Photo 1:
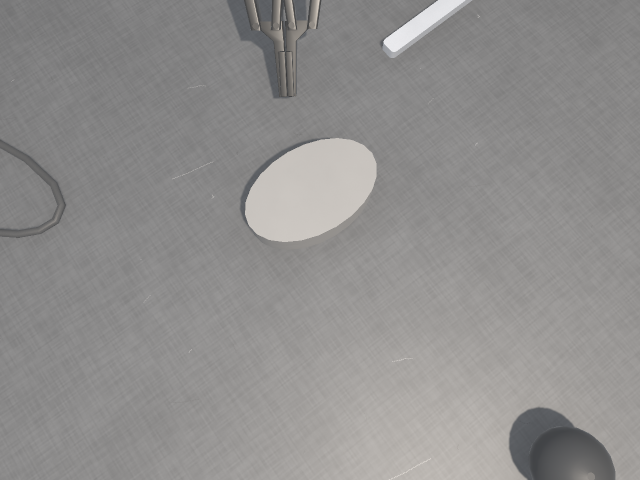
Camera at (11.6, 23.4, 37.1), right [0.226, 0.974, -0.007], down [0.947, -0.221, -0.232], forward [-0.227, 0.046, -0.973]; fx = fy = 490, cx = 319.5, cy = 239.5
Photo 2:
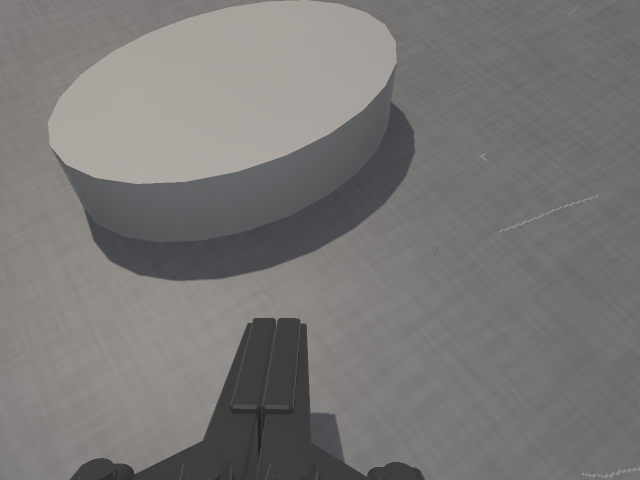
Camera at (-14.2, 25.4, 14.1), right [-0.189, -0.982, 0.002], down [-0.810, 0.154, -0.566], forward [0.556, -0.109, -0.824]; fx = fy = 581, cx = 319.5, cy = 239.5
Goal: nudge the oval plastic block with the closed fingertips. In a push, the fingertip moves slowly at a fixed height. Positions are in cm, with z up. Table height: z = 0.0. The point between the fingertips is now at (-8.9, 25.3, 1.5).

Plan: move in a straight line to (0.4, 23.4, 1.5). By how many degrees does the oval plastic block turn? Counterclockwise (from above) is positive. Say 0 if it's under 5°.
34
